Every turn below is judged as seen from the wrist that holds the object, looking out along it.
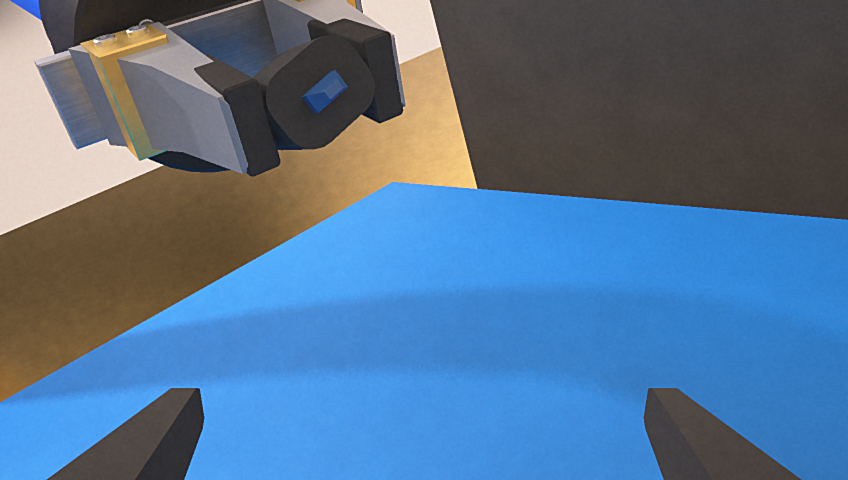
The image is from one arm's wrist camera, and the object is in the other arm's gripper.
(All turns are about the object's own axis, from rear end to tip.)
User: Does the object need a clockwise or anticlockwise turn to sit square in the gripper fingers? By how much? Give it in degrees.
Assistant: anticlockwise, 18.6 degrees
